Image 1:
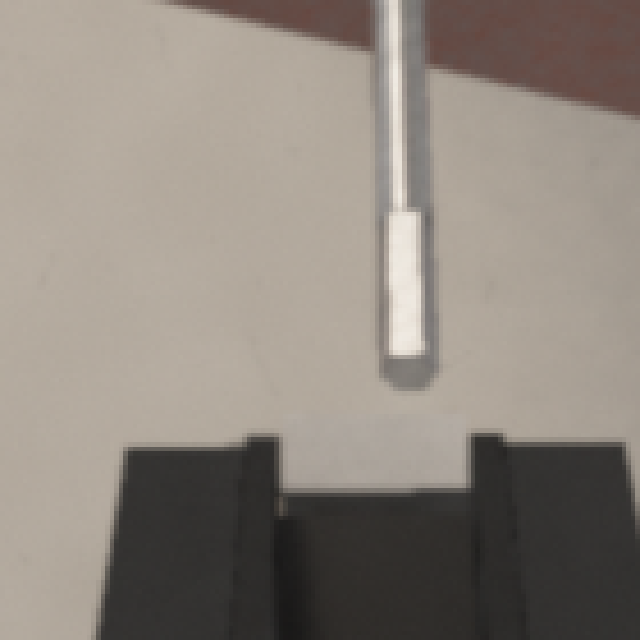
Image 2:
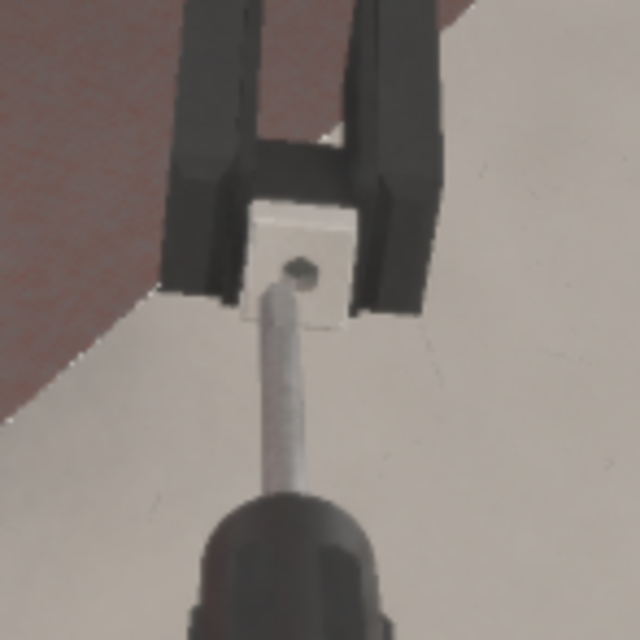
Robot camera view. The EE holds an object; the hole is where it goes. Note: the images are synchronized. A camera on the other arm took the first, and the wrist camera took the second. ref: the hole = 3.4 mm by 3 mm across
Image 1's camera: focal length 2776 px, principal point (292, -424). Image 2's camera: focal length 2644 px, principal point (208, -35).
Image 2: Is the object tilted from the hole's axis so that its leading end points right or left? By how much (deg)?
0°
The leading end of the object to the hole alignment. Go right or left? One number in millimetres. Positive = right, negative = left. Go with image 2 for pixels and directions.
2
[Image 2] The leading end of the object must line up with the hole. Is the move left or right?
Right
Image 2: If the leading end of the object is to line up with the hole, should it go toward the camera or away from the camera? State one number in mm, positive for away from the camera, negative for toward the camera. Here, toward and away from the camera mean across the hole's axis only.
0
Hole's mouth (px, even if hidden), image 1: (375, 472)
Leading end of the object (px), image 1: (409, 375)
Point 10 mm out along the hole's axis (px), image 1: (372, 317)
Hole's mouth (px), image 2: (299, 276)
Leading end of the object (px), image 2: (278, 299)
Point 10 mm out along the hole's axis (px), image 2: (302, 319)
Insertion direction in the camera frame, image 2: [0.01, -0.23, 0.97]
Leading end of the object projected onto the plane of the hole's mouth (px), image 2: (277, 273)
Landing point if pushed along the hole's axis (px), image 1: (412, 471)
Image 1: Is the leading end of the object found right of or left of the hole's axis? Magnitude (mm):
Right, 2 mm
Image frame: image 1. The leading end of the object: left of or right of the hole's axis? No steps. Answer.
Right
